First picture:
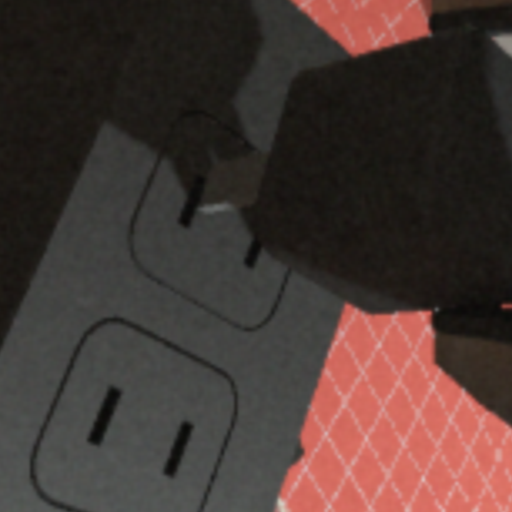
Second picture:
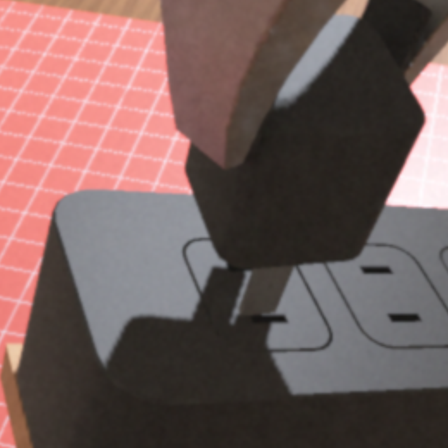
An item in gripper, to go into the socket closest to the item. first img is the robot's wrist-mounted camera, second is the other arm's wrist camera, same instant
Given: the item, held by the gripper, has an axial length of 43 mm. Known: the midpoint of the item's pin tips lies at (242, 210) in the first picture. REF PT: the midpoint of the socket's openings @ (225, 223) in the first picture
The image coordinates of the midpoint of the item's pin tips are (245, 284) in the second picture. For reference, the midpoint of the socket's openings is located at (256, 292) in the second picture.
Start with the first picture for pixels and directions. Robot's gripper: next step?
Swing the item's tail end 9° toward the bottom of the picture, pivoting on its tip. Move the item 1.8 mm toward the bottom of the picture and 1.8 mm to the near side. Then push it straight in.

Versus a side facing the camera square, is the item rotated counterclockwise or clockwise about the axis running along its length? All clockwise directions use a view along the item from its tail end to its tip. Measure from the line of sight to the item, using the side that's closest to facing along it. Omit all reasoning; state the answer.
clockwise

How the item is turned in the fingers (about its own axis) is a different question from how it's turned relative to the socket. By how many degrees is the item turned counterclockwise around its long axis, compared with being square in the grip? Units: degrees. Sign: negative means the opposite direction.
-29
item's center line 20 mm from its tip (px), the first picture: (353, 190)
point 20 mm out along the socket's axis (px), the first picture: (338, 230)
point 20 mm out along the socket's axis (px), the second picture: (299, 200)
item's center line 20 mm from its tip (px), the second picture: (275, 197)
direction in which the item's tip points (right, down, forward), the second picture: [-0.19, 0.55, 0.81]
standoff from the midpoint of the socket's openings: 1.1 mm
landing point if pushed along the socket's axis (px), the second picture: (243, 288)
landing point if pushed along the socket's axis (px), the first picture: (236, 210)

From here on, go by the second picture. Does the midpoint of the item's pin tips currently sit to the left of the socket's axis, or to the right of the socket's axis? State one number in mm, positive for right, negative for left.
-2.5

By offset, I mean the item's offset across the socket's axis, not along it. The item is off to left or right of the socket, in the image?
Left
